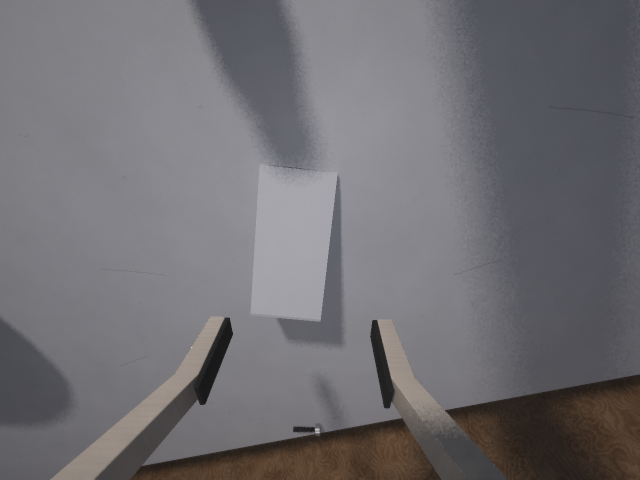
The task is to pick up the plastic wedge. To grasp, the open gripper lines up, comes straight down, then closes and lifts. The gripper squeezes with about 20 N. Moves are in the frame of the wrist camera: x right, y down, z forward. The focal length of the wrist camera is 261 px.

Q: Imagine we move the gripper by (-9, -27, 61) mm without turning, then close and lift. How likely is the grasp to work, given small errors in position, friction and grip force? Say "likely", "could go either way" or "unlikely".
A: likely
